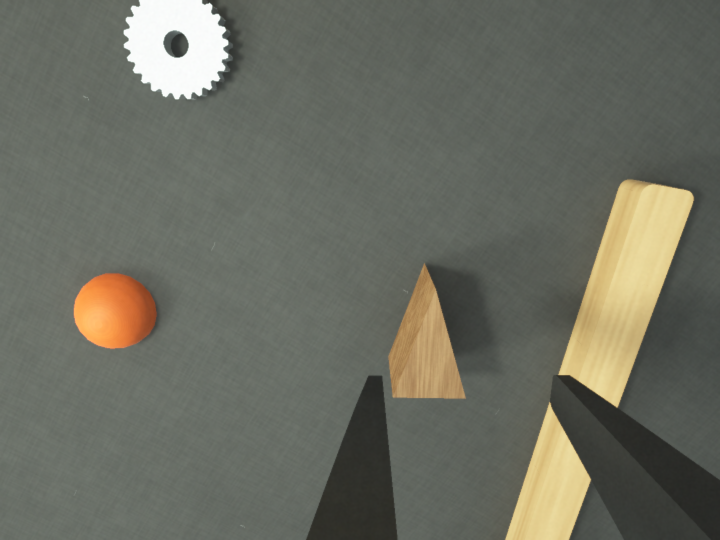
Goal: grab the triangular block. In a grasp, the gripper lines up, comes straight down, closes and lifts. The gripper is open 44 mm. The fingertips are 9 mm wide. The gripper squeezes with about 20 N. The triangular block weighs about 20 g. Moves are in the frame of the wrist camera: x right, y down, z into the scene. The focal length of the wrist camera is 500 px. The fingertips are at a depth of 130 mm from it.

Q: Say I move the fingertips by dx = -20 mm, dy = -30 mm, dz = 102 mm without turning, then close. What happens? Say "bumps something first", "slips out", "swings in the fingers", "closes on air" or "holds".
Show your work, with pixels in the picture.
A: Open fingertips: (328, 273) and (423, 272)
Their height above the table: 16 mm
Way in: a finger hits the triangular block at (435, 297).
Answer: bumps something first
